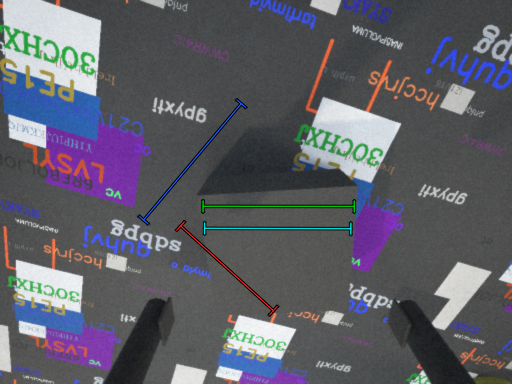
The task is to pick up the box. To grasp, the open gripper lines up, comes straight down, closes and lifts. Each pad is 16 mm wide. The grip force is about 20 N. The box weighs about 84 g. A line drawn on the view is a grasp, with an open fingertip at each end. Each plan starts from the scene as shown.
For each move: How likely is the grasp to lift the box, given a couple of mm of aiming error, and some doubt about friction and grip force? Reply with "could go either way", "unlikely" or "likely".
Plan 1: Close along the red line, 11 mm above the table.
unlikely
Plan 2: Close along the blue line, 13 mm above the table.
unlikely
